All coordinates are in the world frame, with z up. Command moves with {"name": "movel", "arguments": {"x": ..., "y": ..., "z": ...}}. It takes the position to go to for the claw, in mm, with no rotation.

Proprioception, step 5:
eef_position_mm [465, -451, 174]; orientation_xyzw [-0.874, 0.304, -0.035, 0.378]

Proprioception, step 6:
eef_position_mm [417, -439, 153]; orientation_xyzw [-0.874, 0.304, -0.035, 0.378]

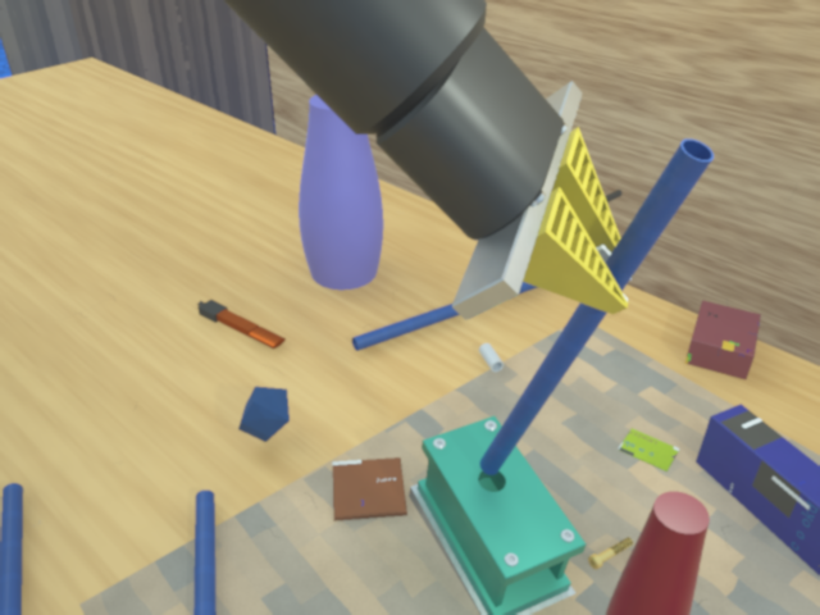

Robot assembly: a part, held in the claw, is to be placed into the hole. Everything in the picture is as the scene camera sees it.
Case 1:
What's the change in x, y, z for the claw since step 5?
[-48, 12, -21]
